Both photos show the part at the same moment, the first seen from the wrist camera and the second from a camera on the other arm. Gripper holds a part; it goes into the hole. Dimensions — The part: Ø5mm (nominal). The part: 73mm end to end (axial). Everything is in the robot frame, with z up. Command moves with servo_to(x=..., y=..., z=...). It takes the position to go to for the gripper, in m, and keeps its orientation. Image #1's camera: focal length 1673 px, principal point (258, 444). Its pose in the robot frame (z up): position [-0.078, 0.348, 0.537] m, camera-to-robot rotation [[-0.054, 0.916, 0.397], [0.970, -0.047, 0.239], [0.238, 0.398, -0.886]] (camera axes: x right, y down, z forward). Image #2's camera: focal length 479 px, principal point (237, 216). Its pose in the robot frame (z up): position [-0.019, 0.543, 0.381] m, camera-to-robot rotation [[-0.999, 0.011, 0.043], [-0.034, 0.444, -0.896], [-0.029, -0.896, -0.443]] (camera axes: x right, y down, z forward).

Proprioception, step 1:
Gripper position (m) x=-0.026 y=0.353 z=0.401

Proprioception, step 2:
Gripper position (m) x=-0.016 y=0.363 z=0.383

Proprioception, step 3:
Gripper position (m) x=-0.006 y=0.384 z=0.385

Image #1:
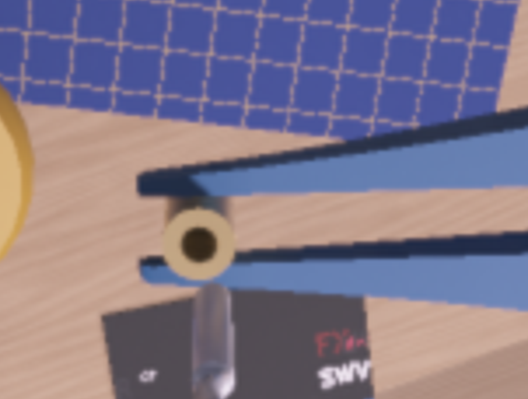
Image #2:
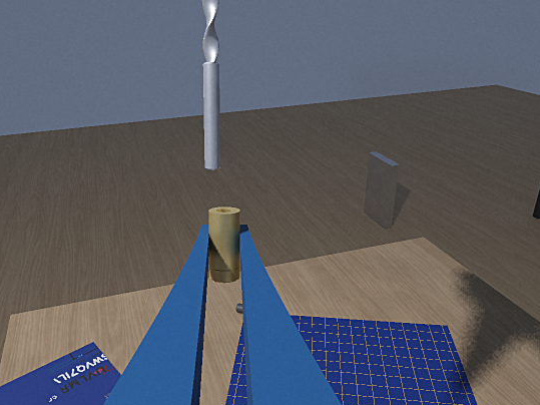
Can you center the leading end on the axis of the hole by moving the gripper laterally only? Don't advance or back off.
servo_to(x=-0.010, y=0.382, z=0.384)
